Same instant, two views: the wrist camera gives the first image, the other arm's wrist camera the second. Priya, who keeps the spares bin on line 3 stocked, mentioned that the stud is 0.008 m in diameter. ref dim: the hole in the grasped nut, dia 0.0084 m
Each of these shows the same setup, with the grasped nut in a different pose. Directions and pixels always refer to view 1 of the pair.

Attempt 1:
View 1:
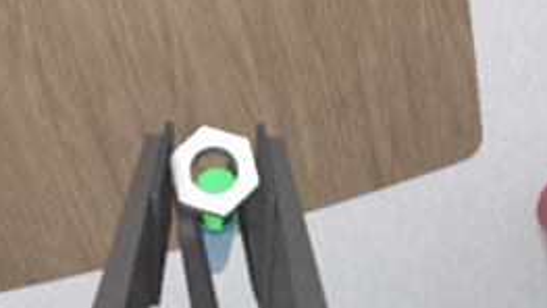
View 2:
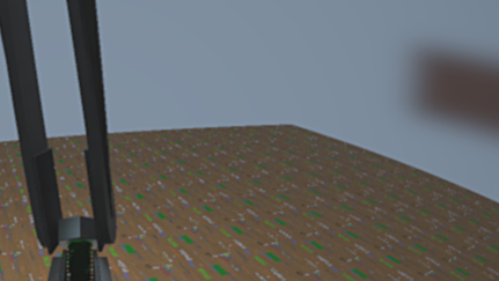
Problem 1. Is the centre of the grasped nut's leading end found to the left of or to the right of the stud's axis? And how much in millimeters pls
0.5 mm left
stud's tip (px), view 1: (216, 189)

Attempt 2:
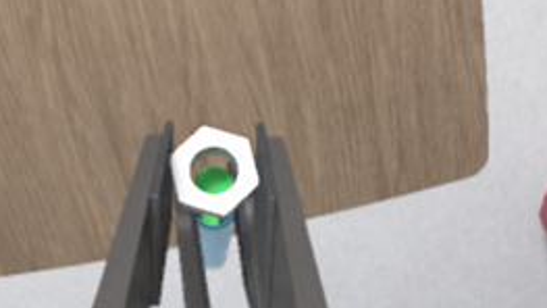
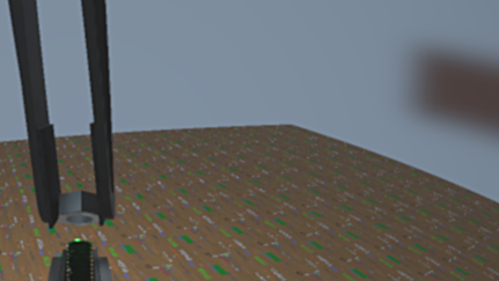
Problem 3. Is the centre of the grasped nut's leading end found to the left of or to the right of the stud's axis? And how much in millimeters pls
0.1 mm left
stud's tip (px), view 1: (214, 187)

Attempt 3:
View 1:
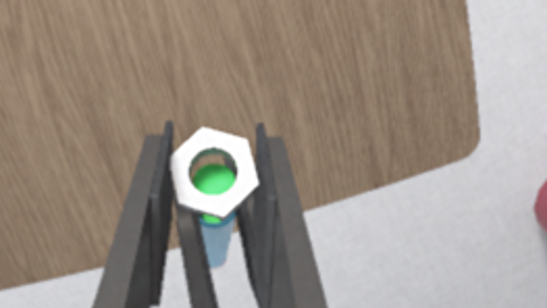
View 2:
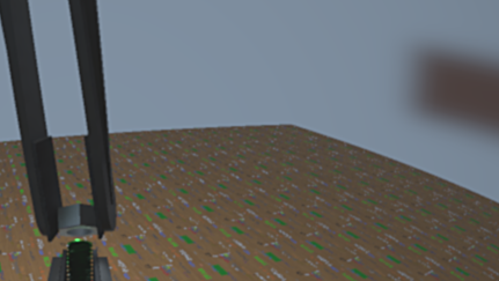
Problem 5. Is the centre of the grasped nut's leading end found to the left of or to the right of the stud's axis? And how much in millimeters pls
0.0 mm
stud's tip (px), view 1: (214, 183)

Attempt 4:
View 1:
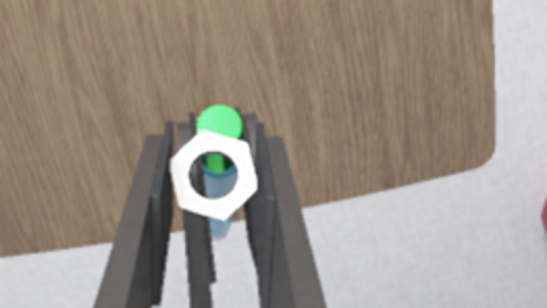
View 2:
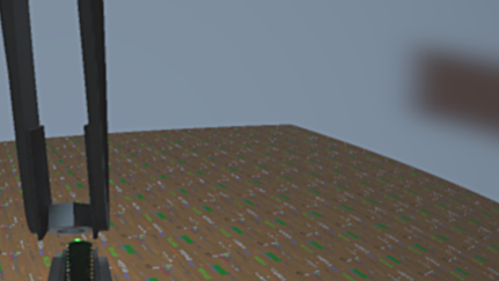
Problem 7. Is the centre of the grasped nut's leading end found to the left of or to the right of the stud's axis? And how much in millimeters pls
1.2 mm left
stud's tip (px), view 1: (220, 125)

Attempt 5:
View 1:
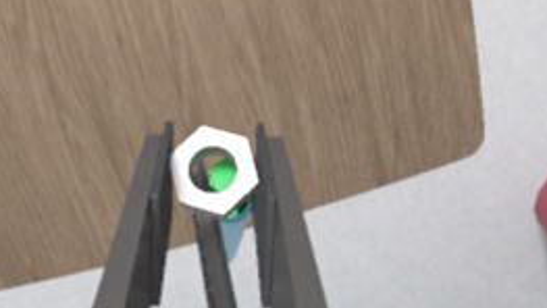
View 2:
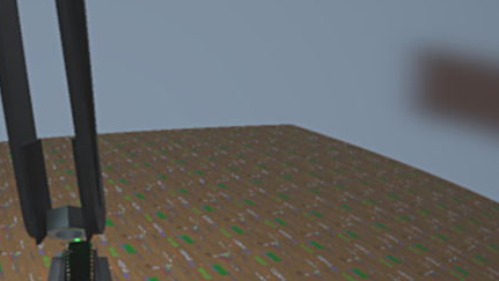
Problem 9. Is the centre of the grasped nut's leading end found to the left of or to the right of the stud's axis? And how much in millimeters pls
3.2 mm left
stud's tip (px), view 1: (233, 176)
